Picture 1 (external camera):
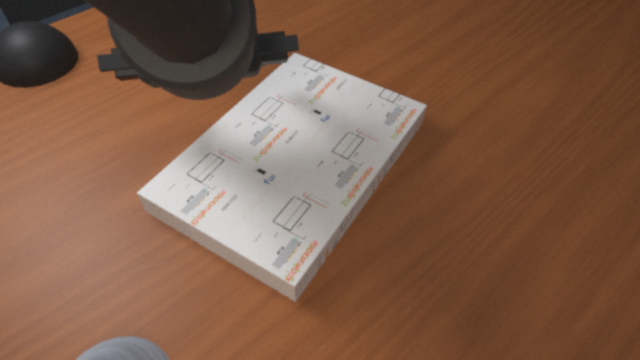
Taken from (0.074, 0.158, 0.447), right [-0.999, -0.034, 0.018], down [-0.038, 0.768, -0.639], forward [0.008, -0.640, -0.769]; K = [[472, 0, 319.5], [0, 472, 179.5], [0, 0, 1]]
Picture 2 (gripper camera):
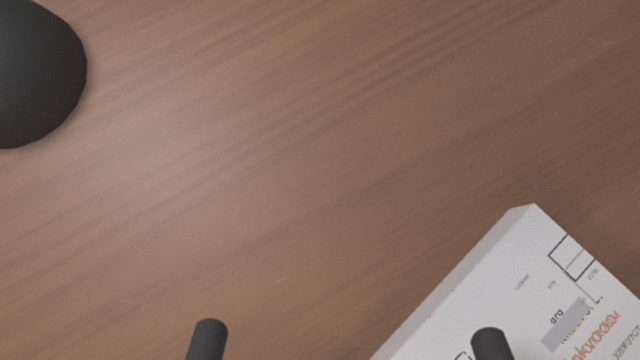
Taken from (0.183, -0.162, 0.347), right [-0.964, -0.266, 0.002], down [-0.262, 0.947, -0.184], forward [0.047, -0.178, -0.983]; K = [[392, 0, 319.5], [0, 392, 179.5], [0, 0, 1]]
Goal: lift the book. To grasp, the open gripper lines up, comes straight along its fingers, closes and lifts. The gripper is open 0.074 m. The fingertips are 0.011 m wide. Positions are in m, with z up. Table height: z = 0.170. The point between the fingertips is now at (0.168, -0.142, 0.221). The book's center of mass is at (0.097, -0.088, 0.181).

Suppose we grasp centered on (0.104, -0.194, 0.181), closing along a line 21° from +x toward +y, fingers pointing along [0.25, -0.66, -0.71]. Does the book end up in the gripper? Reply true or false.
false
